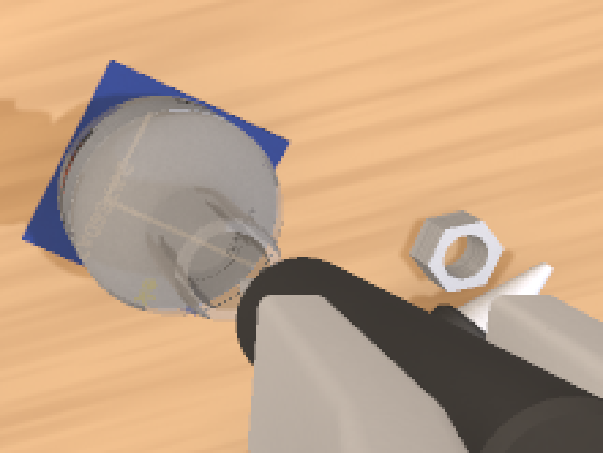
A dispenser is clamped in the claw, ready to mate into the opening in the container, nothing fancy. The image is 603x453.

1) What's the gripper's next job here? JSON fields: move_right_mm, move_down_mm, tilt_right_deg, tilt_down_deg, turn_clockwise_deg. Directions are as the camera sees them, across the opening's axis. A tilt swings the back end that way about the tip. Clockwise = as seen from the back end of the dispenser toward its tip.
{"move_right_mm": -0.8, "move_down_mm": -0.2, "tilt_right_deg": -2, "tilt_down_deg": 6, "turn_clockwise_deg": 0}
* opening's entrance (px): (229, 271)
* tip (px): (246, 286)
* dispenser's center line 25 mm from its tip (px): (321, 334)
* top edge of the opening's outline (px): (232, 232)
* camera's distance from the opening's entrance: 17.9 cm
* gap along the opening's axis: 5.6 mm
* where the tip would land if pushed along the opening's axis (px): (234, 273)
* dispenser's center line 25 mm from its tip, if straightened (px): (312, 355)
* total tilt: 6 deg
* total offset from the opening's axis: 0.9 mm
